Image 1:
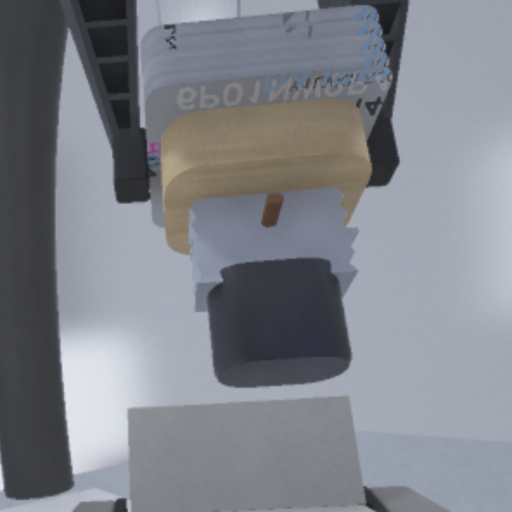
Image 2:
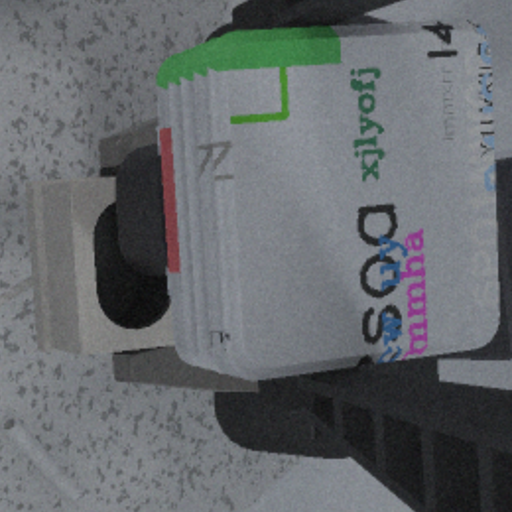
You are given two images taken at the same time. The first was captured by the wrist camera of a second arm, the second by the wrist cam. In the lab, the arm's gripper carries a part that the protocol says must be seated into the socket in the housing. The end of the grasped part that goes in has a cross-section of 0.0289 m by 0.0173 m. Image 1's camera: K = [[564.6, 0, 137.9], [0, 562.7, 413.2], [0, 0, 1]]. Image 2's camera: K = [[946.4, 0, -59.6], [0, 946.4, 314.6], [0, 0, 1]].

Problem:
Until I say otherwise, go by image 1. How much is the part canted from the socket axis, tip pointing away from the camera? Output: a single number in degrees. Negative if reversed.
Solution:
1
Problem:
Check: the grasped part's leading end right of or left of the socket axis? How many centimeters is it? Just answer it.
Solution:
right, 1.17 cm
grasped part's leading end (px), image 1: (282, 373)
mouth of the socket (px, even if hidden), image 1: (230, 422)
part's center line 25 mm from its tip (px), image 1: (268, 269)
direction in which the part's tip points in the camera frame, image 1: [0.05, 0.96, -0.29]
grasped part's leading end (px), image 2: (150, 211)
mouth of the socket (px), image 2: (134, 263)
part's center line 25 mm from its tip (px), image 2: (207, 207)
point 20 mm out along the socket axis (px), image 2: (173, 264)
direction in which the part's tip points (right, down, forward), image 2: [-0.23, -0.08, 0.97]
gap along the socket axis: 1.00 cm
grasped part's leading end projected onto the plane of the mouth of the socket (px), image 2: (132, 212)
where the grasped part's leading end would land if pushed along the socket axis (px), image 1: (288, 418)
